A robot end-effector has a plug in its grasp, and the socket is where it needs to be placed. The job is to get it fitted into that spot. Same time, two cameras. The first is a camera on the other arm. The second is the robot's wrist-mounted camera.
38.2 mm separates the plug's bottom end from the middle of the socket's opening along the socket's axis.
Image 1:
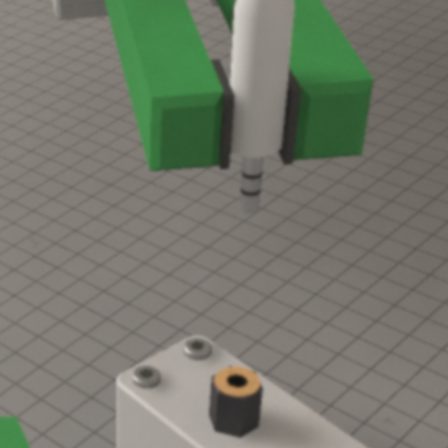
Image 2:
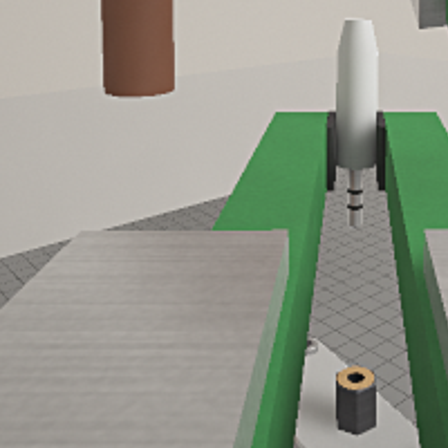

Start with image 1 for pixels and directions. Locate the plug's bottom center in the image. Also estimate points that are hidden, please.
(249, 210)
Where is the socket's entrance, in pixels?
(237, 381)
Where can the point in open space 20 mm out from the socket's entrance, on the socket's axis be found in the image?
(244, 301)
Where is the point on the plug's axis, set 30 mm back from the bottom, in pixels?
(260, 58)
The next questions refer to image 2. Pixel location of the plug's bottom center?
(354, 226)
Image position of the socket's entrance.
(355, 377)
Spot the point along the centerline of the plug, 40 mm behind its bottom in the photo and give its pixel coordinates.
(357, 47)
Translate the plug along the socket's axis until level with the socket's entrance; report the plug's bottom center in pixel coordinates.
(354, 385)
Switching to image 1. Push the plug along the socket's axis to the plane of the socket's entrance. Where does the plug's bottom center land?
(235, 371)
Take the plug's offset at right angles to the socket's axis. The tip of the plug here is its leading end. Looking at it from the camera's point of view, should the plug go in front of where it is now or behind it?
front
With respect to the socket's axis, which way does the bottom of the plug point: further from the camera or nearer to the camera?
further
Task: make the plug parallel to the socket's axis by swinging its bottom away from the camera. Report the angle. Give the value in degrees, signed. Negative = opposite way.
-2.3
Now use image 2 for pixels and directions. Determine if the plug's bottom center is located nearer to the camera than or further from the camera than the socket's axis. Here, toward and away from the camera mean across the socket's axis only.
nearer
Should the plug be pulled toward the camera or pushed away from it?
pushed
